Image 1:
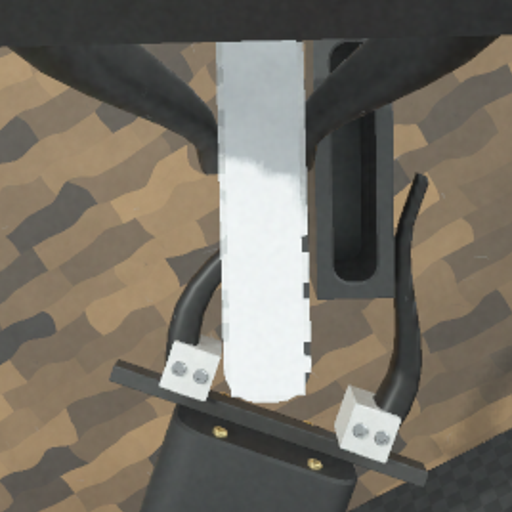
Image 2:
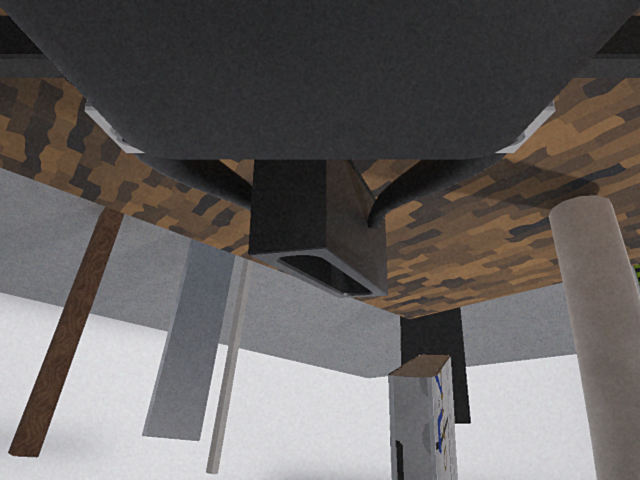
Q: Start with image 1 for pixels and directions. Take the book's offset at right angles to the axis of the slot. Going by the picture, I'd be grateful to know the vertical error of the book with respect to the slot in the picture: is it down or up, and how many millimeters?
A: Up, 1.7 mm
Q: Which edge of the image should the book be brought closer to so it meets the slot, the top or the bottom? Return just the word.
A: bottom
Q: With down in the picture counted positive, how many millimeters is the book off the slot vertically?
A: -1.7 mm
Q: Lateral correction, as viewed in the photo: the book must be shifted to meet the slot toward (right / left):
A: Right
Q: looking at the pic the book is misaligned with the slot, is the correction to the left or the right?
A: to the right
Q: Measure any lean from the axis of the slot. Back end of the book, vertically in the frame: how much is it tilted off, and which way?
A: 5°, up
